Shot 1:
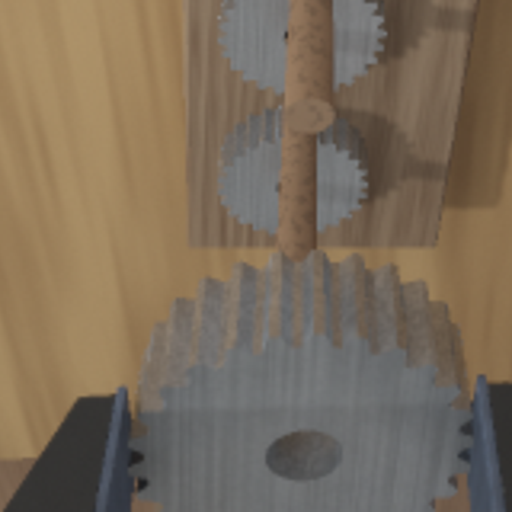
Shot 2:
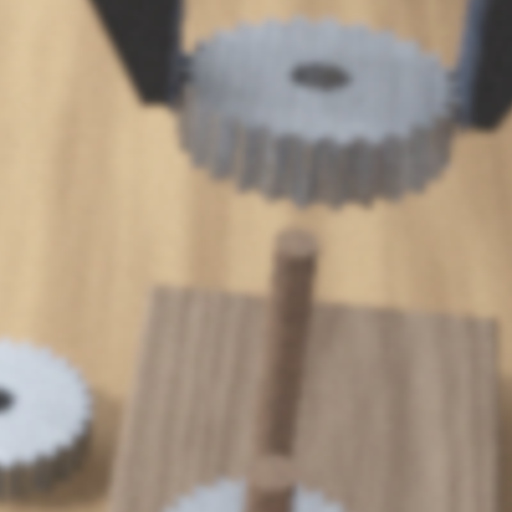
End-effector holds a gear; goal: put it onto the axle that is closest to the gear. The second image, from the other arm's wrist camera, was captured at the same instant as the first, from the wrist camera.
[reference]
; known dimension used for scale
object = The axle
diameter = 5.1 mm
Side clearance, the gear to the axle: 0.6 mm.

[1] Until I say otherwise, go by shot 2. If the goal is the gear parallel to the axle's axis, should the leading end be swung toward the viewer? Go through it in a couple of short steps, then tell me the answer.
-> If it were straight, the gear would be seen about 56° from end-on
It's seen about 63° from end-on
Its tail end leans 63 - 56 = 7° away from the viewer, so its leading end points toward the viewer
=> No

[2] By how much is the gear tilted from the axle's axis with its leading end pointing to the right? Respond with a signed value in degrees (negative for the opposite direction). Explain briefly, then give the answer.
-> Leading end at [312, 142]
10 mm back along its center line: [324, 50]
If it were straight, that would be at [322, 56]
The difference has a component of 0.8 px to the right
At about 10.3 px/mm, that's 0.8 / 10.3 = 0.1 mm
Its tail end leans asin(0.1 / 10) = 1° that way, so its leading end points to the left
=> -1

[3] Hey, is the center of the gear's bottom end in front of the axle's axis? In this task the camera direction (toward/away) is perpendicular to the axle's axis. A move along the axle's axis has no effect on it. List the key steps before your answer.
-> Shot 2: leading end at [312, 142], axle at [297, 241]
Shot 1: leading end at [304, 366], axle at [309, 116]
Let g be the gap along the axis, d the offset away from shot 2's camera, and s the offset to the right in shot 2
s ≈ 0.4 mm
In shot 2 it looks 10.0 mm out along the axis: 0.81 g + 0.59 d = 10.0
In shot 1 it looks 20.2 mm out along the axis: 0.76 g - 0.65 d + 0.03 s = 20.2
Solving: g = 18.9 mm, d = -9.0 mm
=> Yes

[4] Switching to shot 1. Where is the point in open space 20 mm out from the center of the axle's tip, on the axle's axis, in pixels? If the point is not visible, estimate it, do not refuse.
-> [305, 317]

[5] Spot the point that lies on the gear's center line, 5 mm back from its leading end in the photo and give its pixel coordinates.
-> [304, 426]

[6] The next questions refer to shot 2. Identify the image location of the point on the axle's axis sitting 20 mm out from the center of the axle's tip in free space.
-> [315, 85]

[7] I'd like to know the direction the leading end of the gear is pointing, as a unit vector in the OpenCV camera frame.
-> [-0.04, 0.79, 0.61]

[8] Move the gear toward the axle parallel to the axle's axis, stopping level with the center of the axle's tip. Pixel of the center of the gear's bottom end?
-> [294, 291]

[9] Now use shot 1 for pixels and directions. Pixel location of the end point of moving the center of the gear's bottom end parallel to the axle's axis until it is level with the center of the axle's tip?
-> [308, 175]

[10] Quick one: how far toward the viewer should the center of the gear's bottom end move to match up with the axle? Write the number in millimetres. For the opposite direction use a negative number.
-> +8.9

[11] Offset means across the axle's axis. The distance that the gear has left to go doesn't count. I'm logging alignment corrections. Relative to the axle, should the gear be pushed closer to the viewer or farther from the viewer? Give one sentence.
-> It should be pushed closer to the viewer.
